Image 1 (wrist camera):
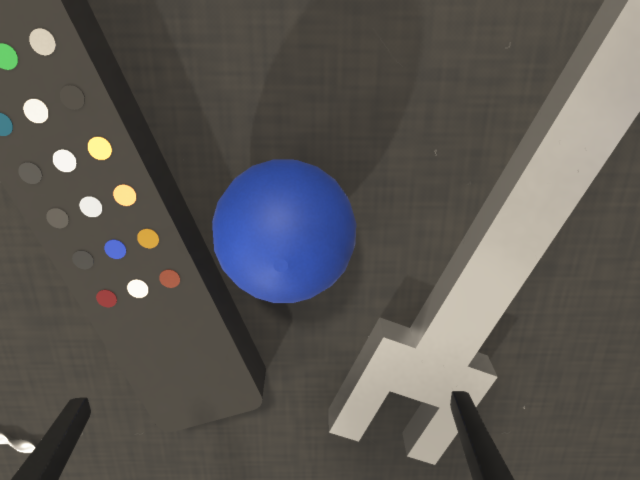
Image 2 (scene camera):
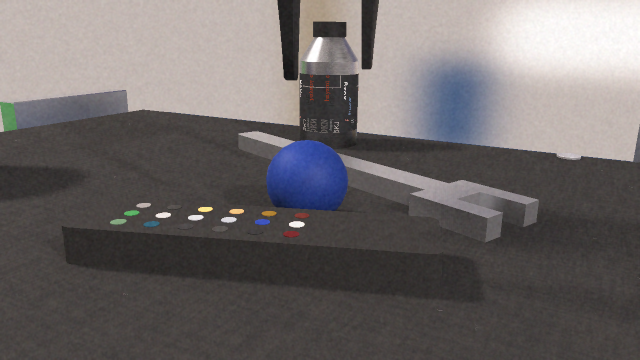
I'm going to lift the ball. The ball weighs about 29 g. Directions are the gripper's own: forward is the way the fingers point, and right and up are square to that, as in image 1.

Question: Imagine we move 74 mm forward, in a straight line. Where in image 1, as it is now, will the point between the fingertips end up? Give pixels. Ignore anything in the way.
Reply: (285, 254)

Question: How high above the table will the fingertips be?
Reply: 8 mm

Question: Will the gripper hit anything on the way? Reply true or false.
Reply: true
